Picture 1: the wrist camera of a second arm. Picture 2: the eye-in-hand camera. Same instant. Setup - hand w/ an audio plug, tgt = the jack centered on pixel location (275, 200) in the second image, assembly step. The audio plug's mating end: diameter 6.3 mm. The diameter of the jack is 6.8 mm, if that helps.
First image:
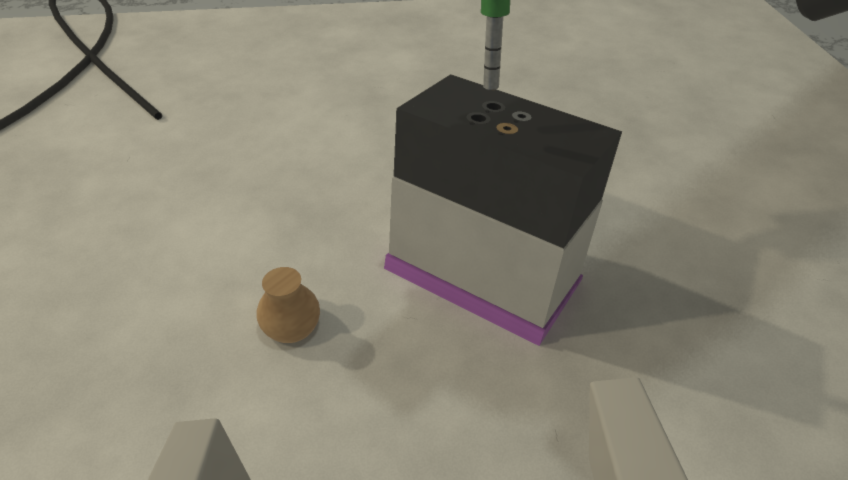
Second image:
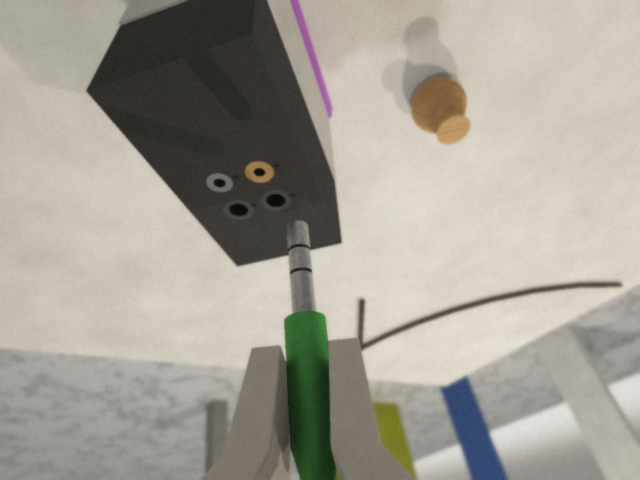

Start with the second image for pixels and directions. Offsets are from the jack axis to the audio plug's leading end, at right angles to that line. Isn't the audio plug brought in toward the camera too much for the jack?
Yes
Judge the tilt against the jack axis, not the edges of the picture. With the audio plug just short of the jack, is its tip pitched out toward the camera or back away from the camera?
Out toward the camera
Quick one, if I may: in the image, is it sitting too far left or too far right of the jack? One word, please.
right
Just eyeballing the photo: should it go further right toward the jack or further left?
It should go further left.
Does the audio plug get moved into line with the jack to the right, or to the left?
left
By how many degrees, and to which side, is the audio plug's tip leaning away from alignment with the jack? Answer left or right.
3 degrees, left
